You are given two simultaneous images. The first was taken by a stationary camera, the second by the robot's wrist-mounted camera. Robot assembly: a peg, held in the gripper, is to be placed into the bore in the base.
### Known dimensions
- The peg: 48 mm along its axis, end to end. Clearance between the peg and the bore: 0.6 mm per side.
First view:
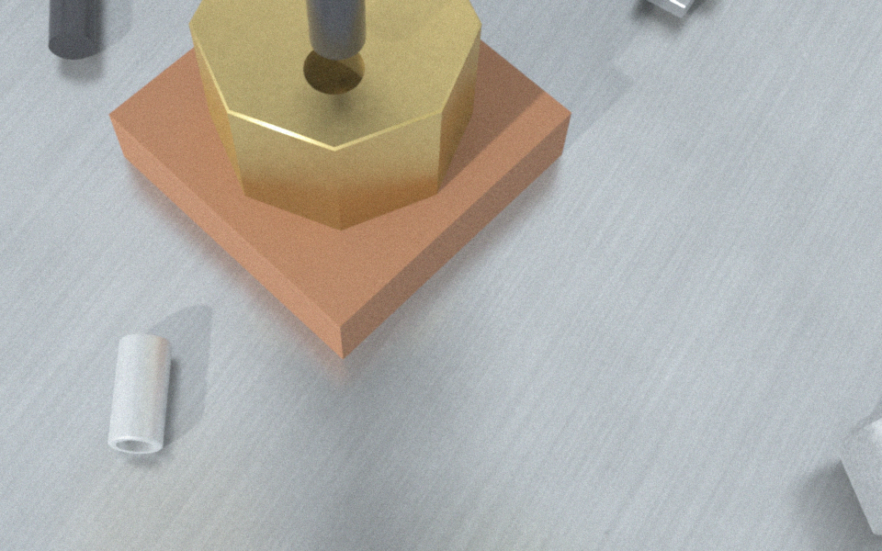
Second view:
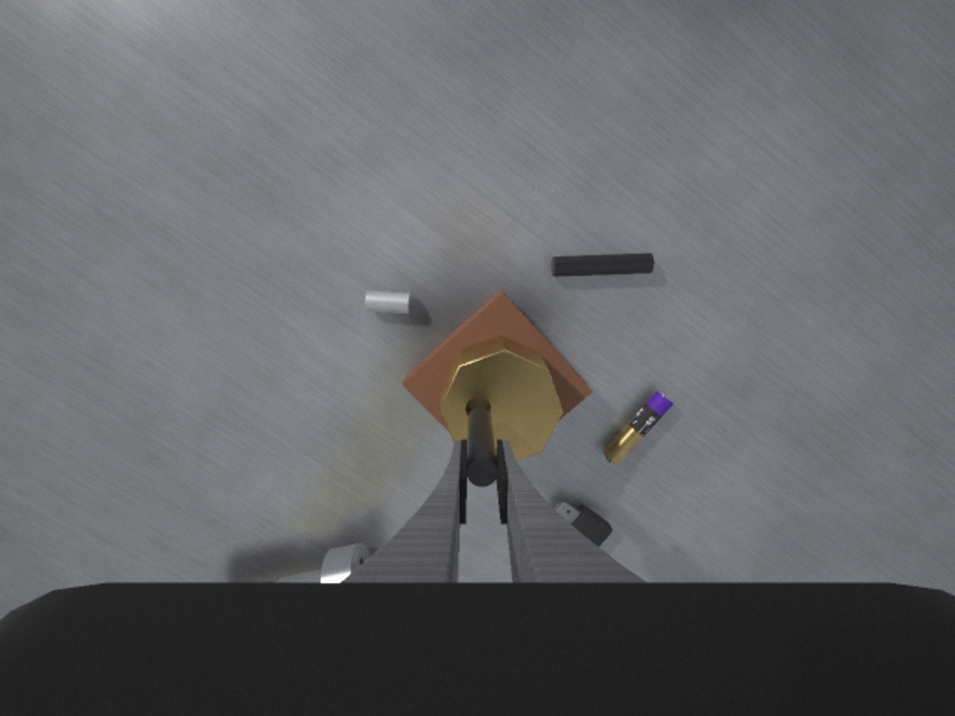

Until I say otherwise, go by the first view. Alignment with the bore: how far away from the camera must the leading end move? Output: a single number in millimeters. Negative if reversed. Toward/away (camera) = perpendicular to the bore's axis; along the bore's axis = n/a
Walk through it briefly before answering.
The first view: leading end at (337, 35), bore at (334, 68)
The second view: leading end at (479, 418), bore at (478, 408)
Let g be the gap along the axis, d the offset away from the first view's camera, and s the offset to the right in the first view
s ≈ 1.0 mm
In the first view it looks 5.5 mm out along the axis: 0.55 g + 0.83 d = 5.5
In the second view it looks 0.3 mm across the axis (right is positive): 1.0 d - 0.02 s = 0.3
Solving: g = 9.5 mm, d = 0.3 mm
Answer: -0.3
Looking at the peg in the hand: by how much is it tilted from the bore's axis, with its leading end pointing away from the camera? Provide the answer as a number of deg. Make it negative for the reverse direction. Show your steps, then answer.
Leading end at (337, 35)
10 mm back along its center line: (335, 1)
If it were straight, that would be at (335, 1)
The difference has a component of 0.0 px towards the camera
At about 4.93 px/mm, that's 0.0 / 4.93 = 0.0 mm
Its back end leans asin(0.0 / 10) = 0° that way
Answer: 0
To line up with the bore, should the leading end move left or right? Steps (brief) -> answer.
Leading end at (337, 35), bore at (334, 68)
Gap along the axis ≈ 9.5 mm
Pushed straight in, it lands at (339, 66)
Its miss has a component of 5.6 px right
Scale that way ≈ 5.56 px/mm
Offset = 5.6 / 5.56 = 1.0 mm
Answer: Left
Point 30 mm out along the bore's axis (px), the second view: (479, 436)
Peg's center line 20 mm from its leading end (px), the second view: (480, 438)
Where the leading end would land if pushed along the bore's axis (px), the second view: (479, 411)
